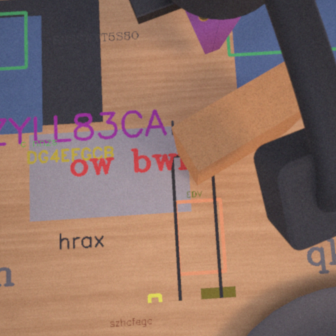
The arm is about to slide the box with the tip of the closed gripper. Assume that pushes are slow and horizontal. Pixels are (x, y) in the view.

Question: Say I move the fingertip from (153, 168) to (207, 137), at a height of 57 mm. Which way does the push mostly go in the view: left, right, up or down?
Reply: right

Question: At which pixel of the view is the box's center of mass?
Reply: (237, 130)

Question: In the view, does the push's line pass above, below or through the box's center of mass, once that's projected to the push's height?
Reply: Through it

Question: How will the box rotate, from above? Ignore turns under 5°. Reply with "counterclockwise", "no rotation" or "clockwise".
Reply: no rotation
